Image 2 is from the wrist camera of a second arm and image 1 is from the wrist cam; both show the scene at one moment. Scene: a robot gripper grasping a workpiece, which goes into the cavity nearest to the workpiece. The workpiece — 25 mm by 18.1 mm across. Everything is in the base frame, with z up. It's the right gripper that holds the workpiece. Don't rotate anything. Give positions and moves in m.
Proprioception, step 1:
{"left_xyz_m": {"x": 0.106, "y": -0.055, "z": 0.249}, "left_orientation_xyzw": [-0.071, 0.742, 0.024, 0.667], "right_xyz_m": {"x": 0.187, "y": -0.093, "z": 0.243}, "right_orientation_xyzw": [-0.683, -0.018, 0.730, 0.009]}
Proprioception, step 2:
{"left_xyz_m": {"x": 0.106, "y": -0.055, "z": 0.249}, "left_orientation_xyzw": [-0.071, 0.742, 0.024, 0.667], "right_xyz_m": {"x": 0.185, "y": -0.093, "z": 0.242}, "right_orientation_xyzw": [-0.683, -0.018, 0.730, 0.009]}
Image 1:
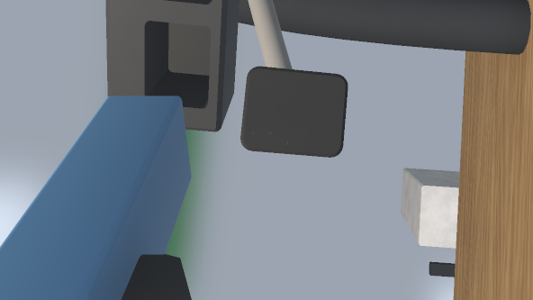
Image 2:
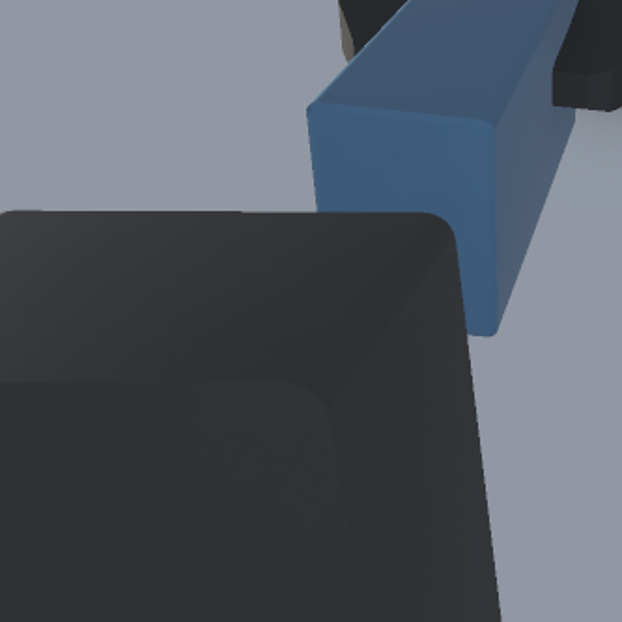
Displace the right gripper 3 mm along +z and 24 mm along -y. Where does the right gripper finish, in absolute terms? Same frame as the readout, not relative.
{"x": 0.185, "y": -0.117, "z": 0.245}
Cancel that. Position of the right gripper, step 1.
{"x": 0.187, "y": -0.093, "z": 0.243}
